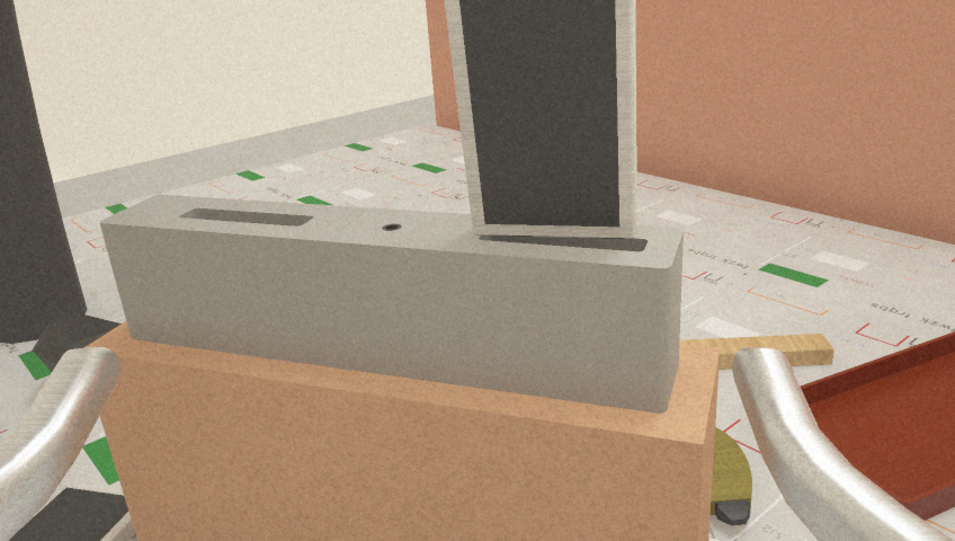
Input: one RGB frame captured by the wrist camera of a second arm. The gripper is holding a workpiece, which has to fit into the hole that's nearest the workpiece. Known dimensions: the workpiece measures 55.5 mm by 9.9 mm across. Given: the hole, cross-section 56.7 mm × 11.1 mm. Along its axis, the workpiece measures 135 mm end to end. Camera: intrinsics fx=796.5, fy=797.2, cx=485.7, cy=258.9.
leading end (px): [554, 231]
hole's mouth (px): [561, 239]
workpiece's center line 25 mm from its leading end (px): [549, 164]
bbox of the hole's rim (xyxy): [476, 228, 648, 252]
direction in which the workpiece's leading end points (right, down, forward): [0.10, 0.86, 0.50]
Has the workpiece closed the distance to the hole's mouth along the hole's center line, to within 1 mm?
yes
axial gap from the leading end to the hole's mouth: 1 mm
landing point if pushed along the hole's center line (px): [554, 233]
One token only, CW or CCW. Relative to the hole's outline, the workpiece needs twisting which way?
CW
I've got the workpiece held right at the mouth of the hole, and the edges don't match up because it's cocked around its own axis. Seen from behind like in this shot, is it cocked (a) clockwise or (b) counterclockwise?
b
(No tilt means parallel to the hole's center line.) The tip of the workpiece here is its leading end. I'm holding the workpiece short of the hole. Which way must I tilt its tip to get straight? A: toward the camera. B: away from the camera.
A
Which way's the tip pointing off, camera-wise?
Away from the camera.
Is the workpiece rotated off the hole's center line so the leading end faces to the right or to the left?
right
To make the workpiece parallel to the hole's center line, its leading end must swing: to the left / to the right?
left
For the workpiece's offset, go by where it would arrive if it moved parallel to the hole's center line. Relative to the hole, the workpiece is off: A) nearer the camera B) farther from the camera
B
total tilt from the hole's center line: 7°
